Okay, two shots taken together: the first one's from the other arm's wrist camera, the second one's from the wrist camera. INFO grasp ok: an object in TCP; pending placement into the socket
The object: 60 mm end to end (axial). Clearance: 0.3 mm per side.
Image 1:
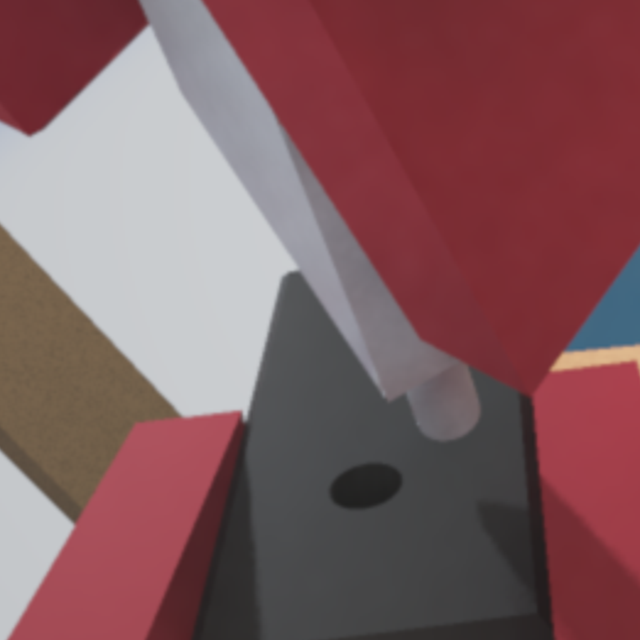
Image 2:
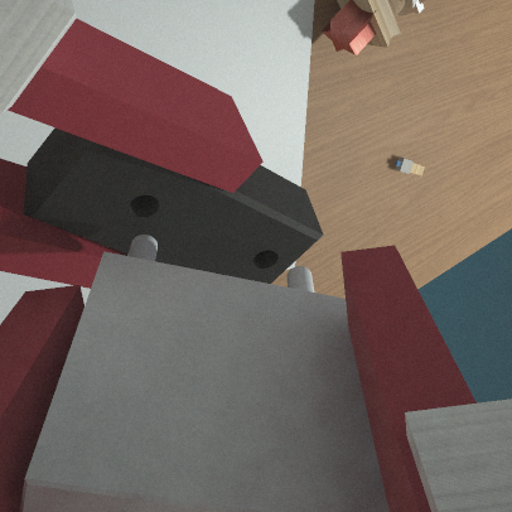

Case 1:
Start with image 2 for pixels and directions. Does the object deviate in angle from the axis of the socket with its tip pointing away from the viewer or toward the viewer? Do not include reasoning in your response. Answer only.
Away
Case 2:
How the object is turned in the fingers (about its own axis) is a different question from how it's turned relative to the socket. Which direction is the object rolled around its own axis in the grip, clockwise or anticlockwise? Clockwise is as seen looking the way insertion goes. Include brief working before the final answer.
Across its tip, its midline runs from (132, 241) to (310, 277)
Square in the fingers, that would run from (133, 271) to (313, 248)
So it's rolled about 22° clockwise
Answer: Clockwise
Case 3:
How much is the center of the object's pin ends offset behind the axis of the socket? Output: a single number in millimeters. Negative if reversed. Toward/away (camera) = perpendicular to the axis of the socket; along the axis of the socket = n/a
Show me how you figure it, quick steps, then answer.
Image 2: tip at (223, 259), socket at (209, 234)
Image 1: tip at (367, 303), socket at (376, 375)
Let g be the gap along the axis, d the offset away from image 2's camera, and s the offset to the right in image 2
s ≈ 1.7 mm
In image 2 it looks 5.4 mm out along the axis: 0.72 g + 0.7 d - 0.01 s = 5.4
In image 1 it looks 0.4 mm across the axis (right is positive): 0.78 d - 0.62 s = 0.4
Solving: g = 5.7 mm, d = 1.9 mm
Answer: 1.9
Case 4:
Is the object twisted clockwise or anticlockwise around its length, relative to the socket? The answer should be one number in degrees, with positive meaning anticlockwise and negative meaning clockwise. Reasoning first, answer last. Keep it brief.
Across its tip, its midline runs from (132, 241) to (310, 277)
Matched to the socket, that would run from (148, 210) to (292, 305)
So it's rolled about 25° anticlockwise
Answer: 25
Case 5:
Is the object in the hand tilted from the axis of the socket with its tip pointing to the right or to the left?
Right
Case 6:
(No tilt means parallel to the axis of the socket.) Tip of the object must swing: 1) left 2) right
1
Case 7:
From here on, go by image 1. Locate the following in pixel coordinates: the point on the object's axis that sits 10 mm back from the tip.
(336, 221)
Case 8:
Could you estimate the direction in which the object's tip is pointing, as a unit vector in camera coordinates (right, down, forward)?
[0.17, 0.72, 0.67]
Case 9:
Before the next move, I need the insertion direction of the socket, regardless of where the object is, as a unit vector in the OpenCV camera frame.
[0.11, 0.90, 0.41]
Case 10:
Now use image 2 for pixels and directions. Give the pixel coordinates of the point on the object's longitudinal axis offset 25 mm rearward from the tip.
(219, 343)
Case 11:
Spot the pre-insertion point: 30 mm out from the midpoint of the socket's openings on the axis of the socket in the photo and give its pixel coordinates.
(236, 360)
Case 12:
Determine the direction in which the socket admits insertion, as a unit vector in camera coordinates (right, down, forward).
[-0.24, -0.64, 0.74]
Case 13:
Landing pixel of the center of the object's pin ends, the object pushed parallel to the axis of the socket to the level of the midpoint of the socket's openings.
(218, 239)
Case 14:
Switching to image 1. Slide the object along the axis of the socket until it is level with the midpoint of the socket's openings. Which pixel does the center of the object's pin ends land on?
(378, 359)
